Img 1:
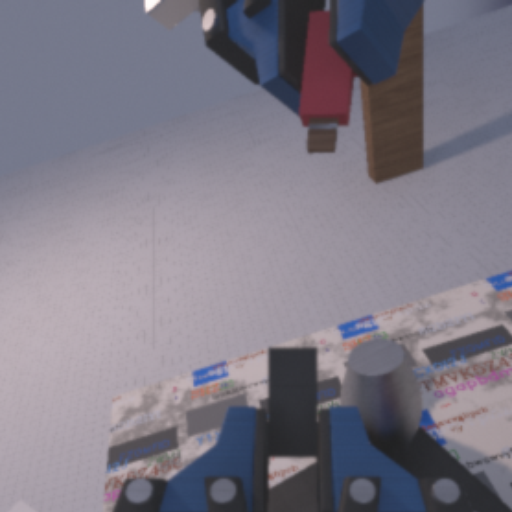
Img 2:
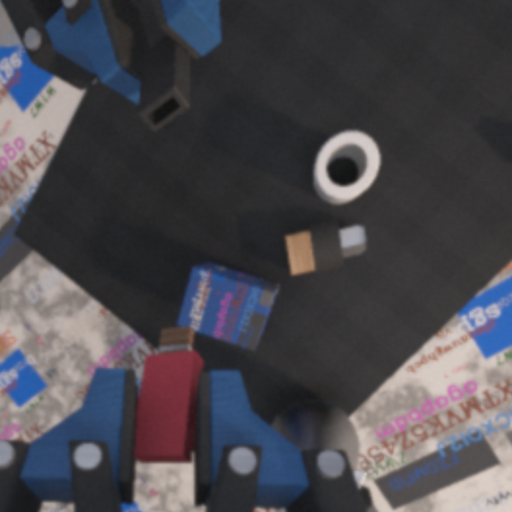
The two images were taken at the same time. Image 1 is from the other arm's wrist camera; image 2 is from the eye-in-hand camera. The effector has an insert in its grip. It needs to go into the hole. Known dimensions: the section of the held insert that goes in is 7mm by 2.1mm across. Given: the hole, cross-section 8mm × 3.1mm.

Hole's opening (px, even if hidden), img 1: (292, 348)
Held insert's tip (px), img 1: (320, 151)
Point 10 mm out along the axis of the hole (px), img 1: (292, 301)
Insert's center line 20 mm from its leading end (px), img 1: (330, 63)
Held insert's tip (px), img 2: (177, 329)
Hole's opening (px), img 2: (163, 111)
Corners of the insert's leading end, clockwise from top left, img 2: (161, 329), (190, 325), (193, 330), (165, 334)
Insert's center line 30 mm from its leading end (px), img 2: (161, 459)
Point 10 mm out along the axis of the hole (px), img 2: (162, 139)
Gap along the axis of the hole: 4.95 cm
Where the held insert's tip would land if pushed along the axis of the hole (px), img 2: (180, 175)
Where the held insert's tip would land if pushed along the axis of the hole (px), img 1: (319, 355)

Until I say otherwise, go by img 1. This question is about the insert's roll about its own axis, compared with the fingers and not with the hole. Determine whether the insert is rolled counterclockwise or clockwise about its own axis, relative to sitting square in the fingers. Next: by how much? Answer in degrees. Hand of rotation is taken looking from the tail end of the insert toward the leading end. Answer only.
Counterclockwise, 24.7 degrees

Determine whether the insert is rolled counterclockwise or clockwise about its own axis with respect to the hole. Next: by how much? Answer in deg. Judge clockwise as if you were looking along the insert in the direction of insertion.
Clockwise, 13.7 degrees

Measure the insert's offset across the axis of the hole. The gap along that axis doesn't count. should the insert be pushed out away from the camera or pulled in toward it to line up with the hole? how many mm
pulled in toward the camera, 16.4 mm

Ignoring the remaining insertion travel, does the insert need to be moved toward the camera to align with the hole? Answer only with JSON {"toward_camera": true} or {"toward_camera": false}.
{"toward_camera": true}

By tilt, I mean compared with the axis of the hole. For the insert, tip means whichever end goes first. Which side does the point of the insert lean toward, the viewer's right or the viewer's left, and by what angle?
The viewer's left, 6.5°

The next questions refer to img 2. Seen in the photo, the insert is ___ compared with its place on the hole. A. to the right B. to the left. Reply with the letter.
A

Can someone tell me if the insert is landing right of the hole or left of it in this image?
It's landing right of it.

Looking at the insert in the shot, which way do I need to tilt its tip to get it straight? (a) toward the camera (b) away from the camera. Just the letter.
b

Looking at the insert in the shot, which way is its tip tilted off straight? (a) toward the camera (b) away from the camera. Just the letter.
a
